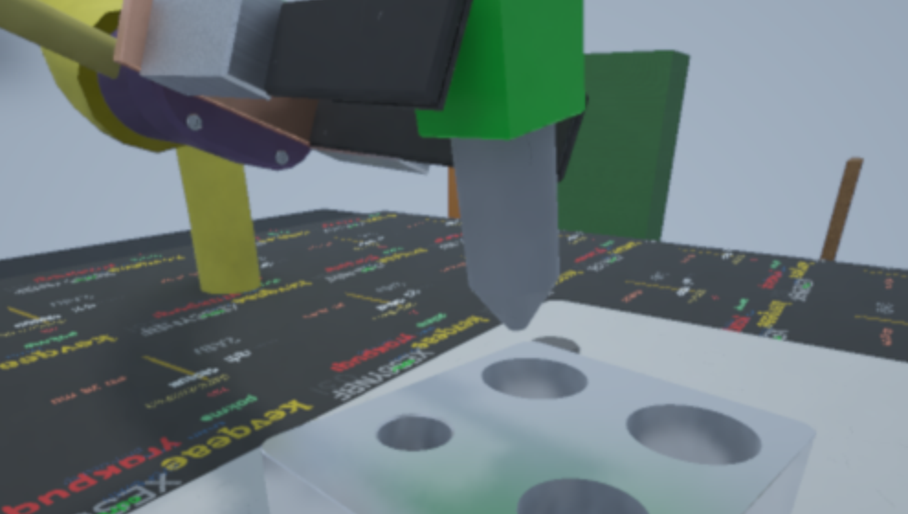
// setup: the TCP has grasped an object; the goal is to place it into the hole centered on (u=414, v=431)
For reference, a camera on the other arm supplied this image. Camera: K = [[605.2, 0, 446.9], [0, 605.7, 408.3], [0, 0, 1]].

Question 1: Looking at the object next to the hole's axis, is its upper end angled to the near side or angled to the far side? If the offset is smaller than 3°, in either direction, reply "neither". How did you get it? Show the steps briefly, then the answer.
If it were straight, the object would be seen about 72° from end-on
It's seen about 63° from end-on
Its upper end leans 72 - 63 = 9° to the near side, so its lower end points to the far side
Final answer: near side
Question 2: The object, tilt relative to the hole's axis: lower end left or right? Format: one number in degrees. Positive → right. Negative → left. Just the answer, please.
8
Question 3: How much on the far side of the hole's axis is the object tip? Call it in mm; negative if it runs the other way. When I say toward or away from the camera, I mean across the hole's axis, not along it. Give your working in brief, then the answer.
Lower end at [517, 326], hole at [414, 431]
Gap along the axis ≈ 40.2 mm
Pushed straight in, it lands at [509, 447]
Its miss has a component of 13.7 px to the near side
Scale that way ≈ 1.48 px/mm
Offset = 13.7 / 1.48 = 9.3 mm
Final answer: -9.3
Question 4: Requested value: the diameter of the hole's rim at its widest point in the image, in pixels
75 px
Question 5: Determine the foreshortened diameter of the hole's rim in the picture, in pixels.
36 px
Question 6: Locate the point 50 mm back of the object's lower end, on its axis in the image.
[502, 143]
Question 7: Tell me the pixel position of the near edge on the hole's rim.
[411, 450]
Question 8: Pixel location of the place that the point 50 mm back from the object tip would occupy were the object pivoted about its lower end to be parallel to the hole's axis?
[529, 137]
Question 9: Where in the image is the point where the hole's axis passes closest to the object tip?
[412, 314]
